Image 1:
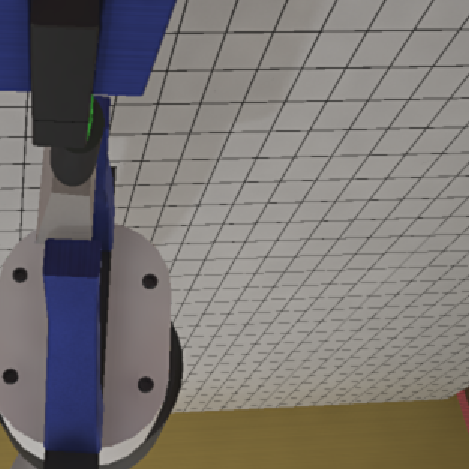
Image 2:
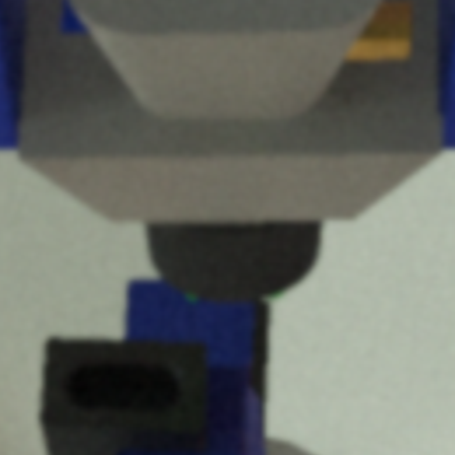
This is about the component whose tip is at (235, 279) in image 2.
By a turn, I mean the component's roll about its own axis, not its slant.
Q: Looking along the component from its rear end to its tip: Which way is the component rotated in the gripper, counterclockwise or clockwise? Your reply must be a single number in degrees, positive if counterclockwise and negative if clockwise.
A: 0
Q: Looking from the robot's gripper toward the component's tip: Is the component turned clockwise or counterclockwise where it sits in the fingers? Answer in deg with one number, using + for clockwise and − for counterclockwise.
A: 0
